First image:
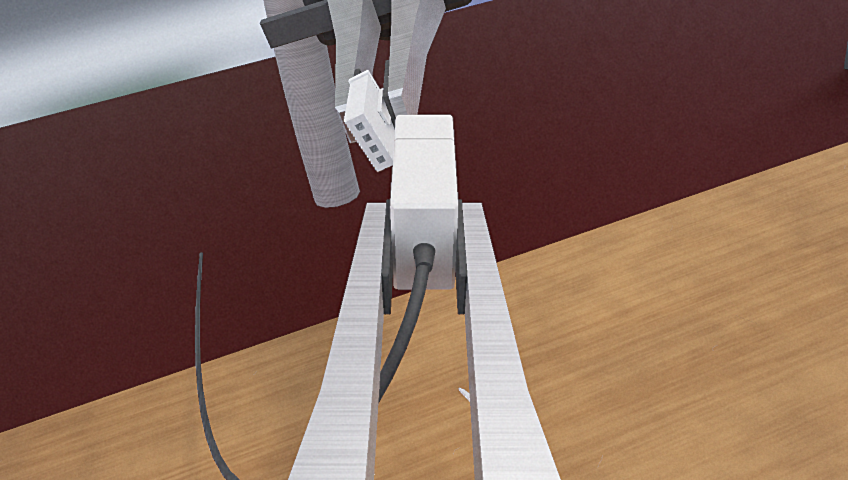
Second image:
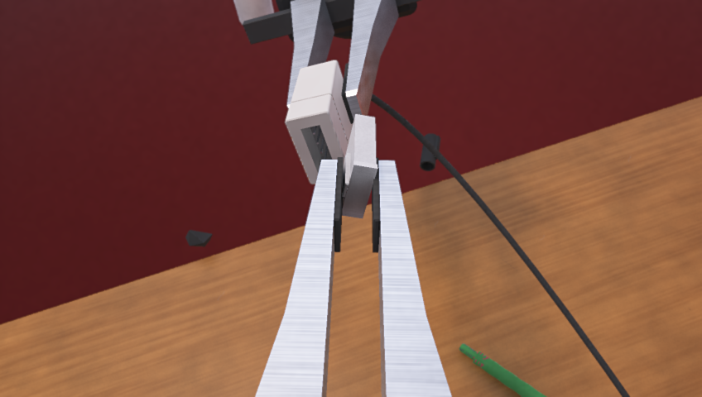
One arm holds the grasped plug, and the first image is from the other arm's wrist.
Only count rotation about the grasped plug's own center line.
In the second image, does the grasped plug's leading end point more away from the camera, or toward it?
away

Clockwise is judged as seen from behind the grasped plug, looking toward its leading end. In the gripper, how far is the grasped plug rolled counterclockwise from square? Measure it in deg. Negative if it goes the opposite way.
-11
